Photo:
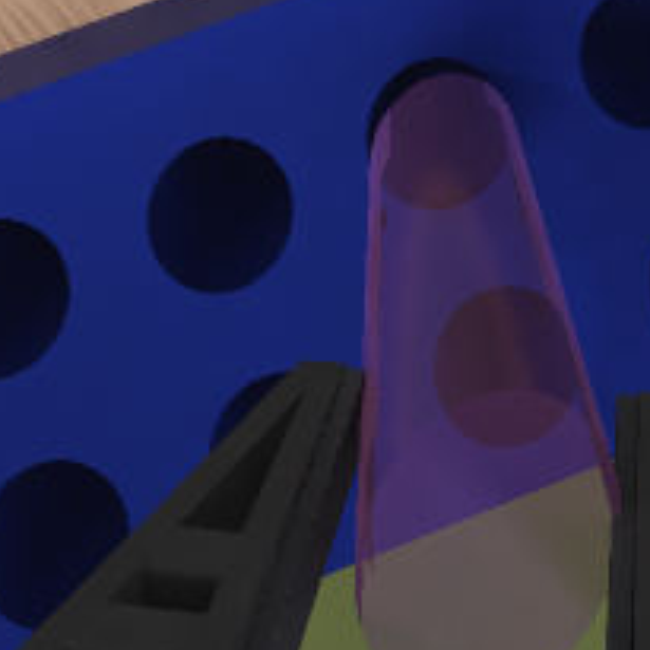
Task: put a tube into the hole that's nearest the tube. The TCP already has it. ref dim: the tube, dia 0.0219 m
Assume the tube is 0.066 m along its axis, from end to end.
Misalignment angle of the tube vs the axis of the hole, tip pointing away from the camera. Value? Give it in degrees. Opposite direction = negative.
6
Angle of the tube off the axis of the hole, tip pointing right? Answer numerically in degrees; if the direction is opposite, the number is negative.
-10
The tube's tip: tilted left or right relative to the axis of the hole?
left
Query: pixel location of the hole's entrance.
(438, 133)
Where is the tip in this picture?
(444, 149)
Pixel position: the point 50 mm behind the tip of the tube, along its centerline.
(474, 395)
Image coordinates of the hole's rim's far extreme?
(417, 207)
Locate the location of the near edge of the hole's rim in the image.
(458, 59)
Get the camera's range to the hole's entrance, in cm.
17.3 cm
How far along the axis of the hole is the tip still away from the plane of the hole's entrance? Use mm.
4.5 mm
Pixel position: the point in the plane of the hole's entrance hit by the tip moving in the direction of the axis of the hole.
(448, 133)
